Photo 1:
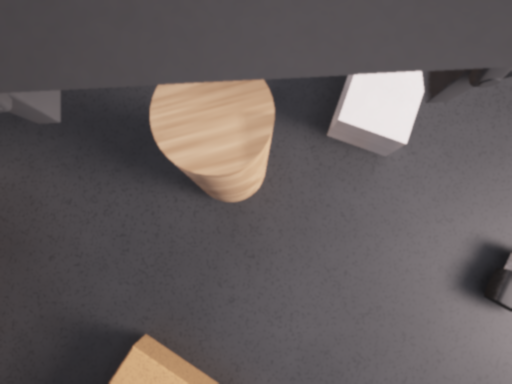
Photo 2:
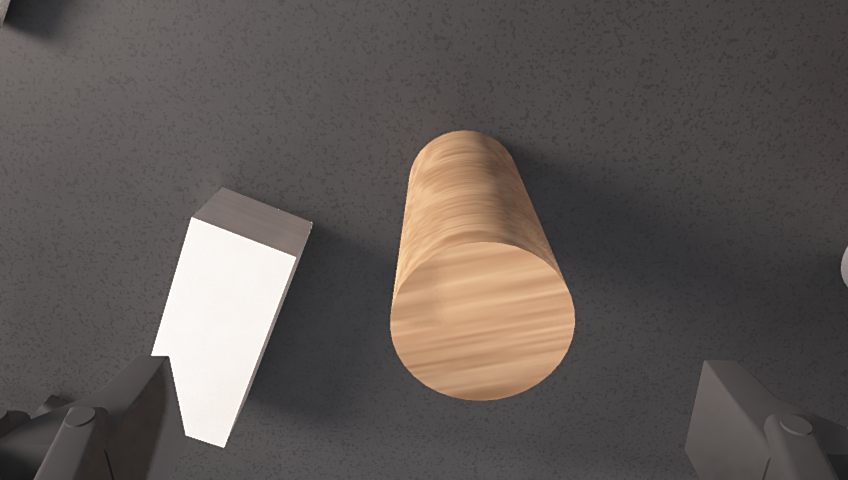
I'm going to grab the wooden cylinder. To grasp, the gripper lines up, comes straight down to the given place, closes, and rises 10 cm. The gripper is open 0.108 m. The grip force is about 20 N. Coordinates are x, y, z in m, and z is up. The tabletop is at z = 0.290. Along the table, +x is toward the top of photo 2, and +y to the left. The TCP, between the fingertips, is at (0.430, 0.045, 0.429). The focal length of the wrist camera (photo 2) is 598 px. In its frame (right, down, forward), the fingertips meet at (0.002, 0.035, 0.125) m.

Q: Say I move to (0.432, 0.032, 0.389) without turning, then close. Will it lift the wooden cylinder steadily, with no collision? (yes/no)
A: yes

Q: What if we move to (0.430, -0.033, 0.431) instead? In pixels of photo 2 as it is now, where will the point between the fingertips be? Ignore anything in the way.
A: (815, 415)

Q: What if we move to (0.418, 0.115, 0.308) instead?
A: (262, 229)

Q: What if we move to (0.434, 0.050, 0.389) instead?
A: (415, 292)

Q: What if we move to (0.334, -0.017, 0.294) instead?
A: (563, 383)
